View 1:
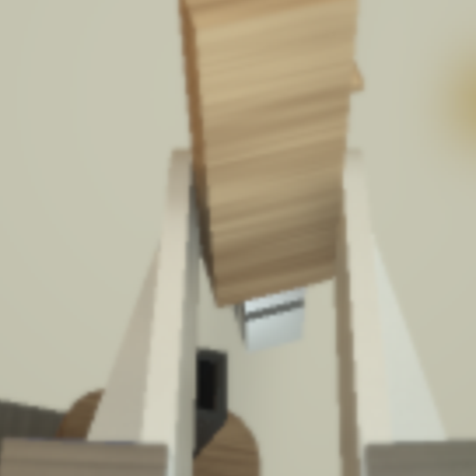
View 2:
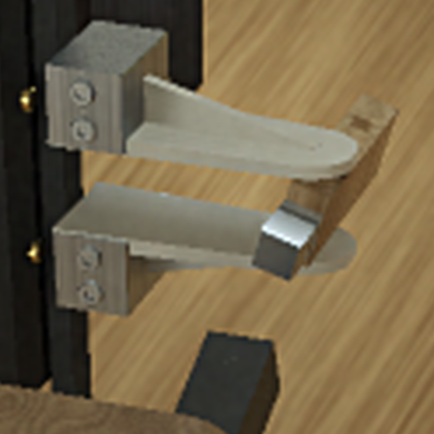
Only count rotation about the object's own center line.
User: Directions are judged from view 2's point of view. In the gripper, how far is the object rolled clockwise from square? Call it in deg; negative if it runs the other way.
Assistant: 16
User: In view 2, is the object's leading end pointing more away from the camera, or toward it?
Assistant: Toward
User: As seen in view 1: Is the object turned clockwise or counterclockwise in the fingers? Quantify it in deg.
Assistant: 16 degrees counterclockwise
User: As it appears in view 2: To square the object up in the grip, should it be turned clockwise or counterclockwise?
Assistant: Counterclockwise
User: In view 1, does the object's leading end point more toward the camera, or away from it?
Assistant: Away
